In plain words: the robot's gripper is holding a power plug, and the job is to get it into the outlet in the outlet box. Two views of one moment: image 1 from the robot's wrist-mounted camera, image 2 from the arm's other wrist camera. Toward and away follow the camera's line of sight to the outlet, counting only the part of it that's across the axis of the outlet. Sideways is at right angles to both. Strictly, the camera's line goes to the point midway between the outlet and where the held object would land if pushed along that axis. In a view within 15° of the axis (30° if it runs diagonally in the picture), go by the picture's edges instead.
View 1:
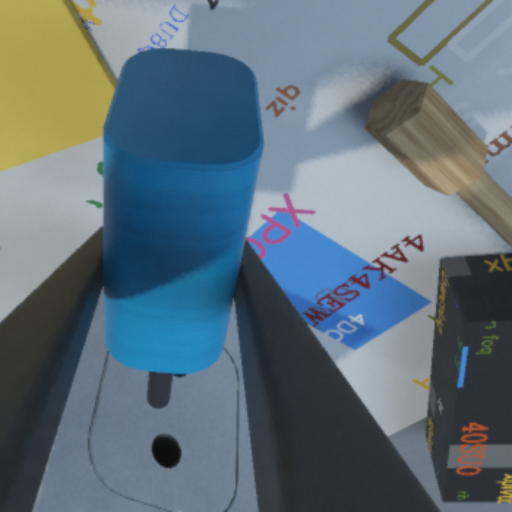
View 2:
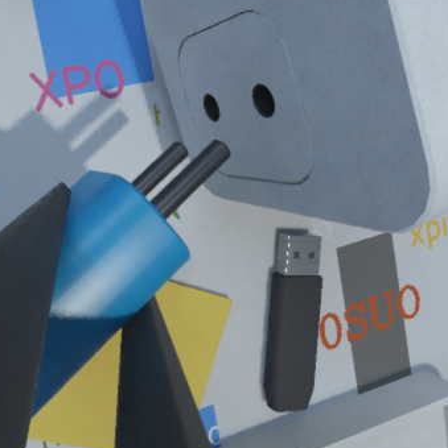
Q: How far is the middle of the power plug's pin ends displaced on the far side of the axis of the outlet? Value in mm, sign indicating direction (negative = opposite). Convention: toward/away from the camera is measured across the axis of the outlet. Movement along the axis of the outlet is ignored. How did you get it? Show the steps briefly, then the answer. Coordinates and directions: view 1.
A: View 1: tip at [162, 355], outlet at [172, 404]
View 2: tip at [201, 147], outlet at [234, 104]
Let g be the gap along the axis, d the offset away from view 1's camera, and s the offset to the right in view 1
s ≈ -7.9 mm
In view 1 it looks 4.7 mm out along the axis: 0.6 g + 0.8 d + 0.04 s = 4.7
In view 2 it looks 9.0 mm out along the axis: 0.86 g + 0.4 d - 0.31 s = 9.0
Solving: g = 7.2 mm, d = 0.9 mm
Answer: 0.9
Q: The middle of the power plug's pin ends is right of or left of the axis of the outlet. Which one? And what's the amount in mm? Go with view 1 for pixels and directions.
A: 7.9 mm left
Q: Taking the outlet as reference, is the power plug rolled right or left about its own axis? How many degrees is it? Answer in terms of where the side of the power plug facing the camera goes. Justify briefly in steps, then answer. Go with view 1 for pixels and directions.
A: Across its tip, its midline runs from [152, 355] to [172, 356]
Matched to the outlet, that would run from [152, 354] to [172, 357]
So it's rolled about 2° right
Answer: 2° right
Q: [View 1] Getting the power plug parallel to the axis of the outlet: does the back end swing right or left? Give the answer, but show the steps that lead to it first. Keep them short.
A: Tip at [162, 355]
50 mm back along its center line: [181, 154]
If it were straight, that would be at [304, 193]
The difference has a component of 111.4 px left
At about 6.54 px/mm, that's 111.4 / 6.54 = 17.0 mm
Its back end leans asin(17.0 / 50) = 20° that way, so its tip points right
Answer: Right
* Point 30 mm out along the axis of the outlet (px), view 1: [247, 327]
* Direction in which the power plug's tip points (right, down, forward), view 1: [-0.09, 0.81, 0.58]
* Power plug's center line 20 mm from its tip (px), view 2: [130, 215]
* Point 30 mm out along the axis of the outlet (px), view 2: [94, 155]
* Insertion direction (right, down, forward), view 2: [0.90, -0.33, 0.27]
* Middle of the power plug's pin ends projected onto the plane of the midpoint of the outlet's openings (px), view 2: [231, 135]
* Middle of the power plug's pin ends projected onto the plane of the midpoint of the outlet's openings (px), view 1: [147, 373]
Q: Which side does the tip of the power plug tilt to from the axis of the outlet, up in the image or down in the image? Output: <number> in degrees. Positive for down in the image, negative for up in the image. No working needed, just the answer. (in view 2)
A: -22
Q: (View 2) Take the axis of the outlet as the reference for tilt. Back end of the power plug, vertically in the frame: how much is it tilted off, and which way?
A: 22°, down
